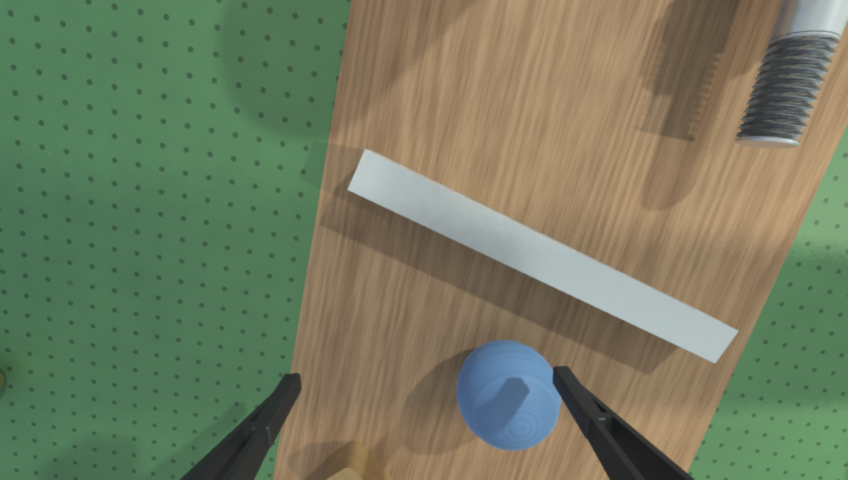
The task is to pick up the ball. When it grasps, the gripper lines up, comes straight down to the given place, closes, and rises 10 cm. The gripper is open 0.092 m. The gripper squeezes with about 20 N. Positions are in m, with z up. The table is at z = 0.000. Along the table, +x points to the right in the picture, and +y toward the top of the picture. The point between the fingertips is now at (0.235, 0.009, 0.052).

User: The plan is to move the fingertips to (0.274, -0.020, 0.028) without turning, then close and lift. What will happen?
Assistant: It's held firmly, and lifts cleanly.

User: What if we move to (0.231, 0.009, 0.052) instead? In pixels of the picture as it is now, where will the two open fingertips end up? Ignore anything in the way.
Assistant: (289, 381) and (540, 374)

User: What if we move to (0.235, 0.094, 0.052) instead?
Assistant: (281, 137) and (573, 130)

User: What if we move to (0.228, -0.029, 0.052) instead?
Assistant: (289, 468) and (525, 461)

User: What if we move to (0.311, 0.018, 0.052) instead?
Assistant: (510, 356) and (764, 349)
